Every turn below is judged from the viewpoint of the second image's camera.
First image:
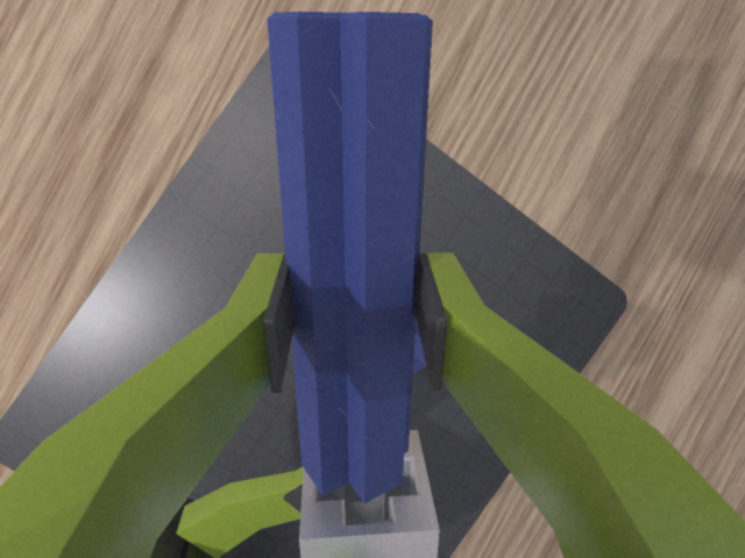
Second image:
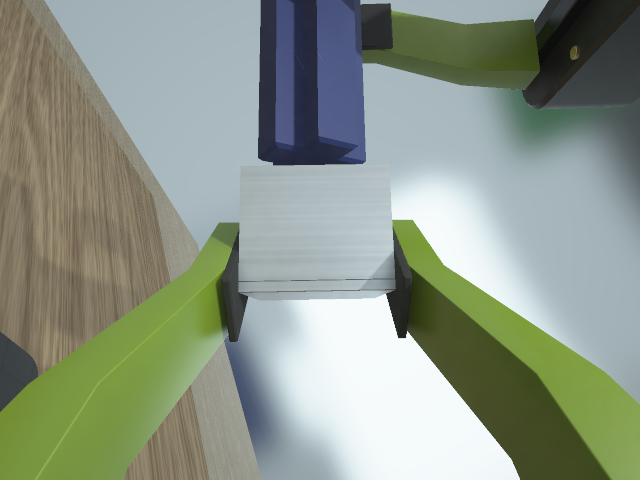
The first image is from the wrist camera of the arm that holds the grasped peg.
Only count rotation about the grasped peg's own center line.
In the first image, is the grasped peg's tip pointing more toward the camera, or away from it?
away

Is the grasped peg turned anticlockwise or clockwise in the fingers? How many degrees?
clockwise, 32°
